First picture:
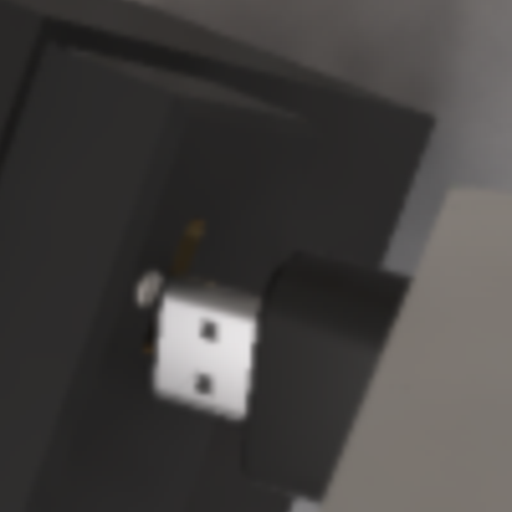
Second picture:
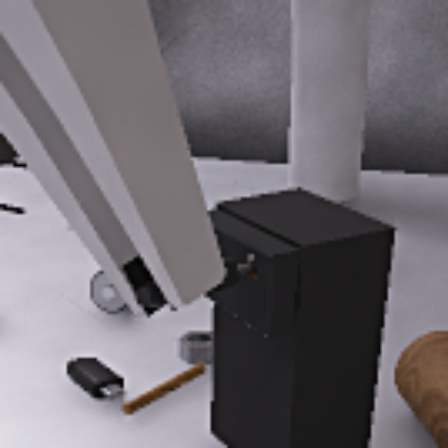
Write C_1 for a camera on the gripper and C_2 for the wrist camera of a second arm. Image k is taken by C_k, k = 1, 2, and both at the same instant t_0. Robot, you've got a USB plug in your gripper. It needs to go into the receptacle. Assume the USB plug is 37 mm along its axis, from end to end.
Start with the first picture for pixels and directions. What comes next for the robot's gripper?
Tilt the USB plug's back end 6.5° down in the image, pivoting on its tip. Turn it 23.1° clockwise, as seen from its back end. Move the USB plug 2.8 mm up in the image. Then guide it straight in.
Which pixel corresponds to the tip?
[164, 334]
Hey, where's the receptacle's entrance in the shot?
[173, 286]
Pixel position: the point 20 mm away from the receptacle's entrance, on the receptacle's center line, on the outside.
[473, 410]
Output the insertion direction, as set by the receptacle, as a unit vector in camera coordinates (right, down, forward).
[-0.91, -0.36, 0.19]
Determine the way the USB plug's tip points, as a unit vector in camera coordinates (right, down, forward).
[-0.95, -0.26, 0.18]
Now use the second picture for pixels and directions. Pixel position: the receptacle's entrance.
[251, 271]
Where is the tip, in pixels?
[244, 268]
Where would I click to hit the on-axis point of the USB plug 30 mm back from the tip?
[162, 291]
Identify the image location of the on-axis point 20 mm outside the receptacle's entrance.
[192, 283]
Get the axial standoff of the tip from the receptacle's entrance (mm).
0.5 mm
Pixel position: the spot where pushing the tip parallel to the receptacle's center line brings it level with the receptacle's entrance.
[246, 268]
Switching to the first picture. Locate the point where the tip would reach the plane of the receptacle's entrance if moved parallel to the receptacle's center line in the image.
[156, 331]
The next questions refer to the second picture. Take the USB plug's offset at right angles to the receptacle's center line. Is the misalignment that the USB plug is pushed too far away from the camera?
Yes
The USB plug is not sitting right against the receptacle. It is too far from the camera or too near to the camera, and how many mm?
Too far from the camera, by 2.6 mm.
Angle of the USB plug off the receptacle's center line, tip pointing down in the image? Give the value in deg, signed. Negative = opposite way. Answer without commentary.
-3.2
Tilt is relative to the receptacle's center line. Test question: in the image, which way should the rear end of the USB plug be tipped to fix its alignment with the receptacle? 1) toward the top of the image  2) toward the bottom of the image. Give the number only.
1
